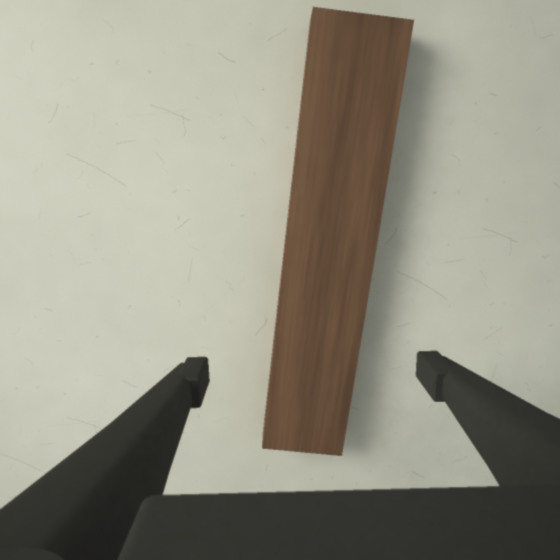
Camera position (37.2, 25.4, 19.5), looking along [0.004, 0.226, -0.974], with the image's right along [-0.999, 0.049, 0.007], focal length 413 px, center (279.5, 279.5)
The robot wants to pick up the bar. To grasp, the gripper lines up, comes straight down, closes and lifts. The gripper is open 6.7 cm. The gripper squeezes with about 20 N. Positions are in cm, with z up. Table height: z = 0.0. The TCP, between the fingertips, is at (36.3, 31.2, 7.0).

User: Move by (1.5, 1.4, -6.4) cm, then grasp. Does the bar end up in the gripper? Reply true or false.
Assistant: false

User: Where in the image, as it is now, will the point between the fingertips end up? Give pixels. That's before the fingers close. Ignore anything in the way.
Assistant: (271, 337)
